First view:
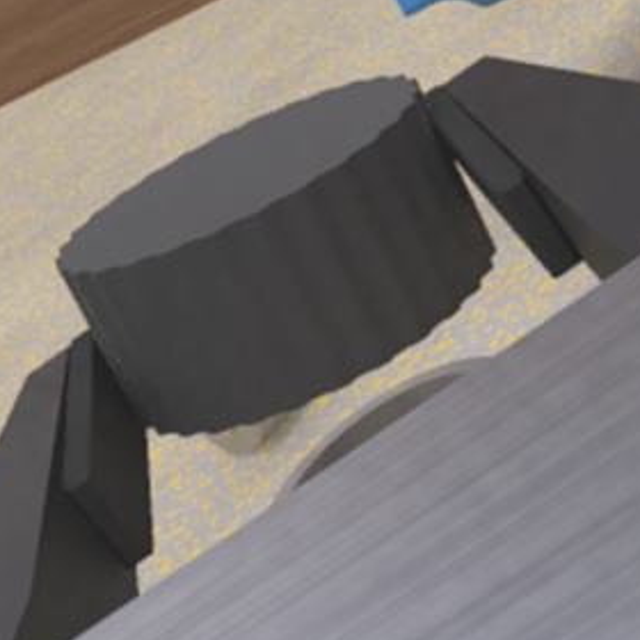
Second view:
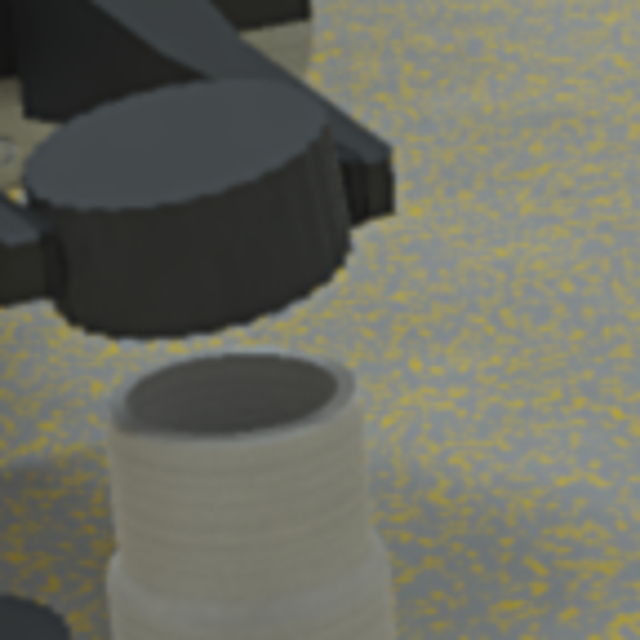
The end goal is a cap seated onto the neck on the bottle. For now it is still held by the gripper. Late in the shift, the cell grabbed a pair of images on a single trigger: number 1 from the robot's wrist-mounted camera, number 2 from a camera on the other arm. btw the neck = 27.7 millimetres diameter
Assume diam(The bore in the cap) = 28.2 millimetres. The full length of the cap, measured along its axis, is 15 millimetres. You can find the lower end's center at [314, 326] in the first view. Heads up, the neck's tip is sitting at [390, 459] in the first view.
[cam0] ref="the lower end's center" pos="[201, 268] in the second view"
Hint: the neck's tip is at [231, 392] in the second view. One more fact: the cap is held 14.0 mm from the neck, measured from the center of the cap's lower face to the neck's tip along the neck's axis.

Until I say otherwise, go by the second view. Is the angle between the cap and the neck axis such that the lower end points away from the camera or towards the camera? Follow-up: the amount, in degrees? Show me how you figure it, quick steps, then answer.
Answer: Lower end at [201, 268]
10 mm back along its center line: [182, 181]
If it were straight, that would be at [194, 177]
The difference has a component of 2.7 px towards the camera
At about 2.86 px/mm, that's 2.7 / 2.86 = 0.9 mm
Its top leans asin(0.9 / 10) = 5° that way, so its lower end points away from the camera
Answer: 5° away

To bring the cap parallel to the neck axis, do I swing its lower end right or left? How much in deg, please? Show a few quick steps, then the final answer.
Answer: Lower end at [201, 268]
10 mm back along its center line: [182, 181]
If it were straight, that would be at [194, 177]
The difference has a component of 12.2 px left
At about 9.72 px/mm, that's 12.2 / 9.72 = 1.3 mm
Its top leans asin(1.3 / 10) = 7° that way, so its lower end points right
Answer: 7° left

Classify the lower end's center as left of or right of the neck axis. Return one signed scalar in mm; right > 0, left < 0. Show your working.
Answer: Lower end at [201, 268], neck at [231, 392]
Gap along the axis ≈ 14.0 mm
Pushed straight on, it lands at [212, 392]
Its miss has a component of 18.4 px left
Scale that way ≈ 9.43 px/mm
Offset = 18.4 / 9.43 = 2.0 mm
Answer: -2.0
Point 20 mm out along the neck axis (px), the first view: [254, 276]
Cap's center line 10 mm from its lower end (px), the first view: [260, 220]
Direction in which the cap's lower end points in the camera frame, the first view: [0.44, 0.86, 0.24]
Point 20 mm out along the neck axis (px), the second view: [216, 213]
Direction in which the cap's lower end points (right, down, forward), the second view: [0.12, 0.90, 0.41]
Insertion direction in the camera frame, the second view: [0.02, 0.95, 0.30]
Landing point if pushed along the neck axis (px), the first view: [408, 454]
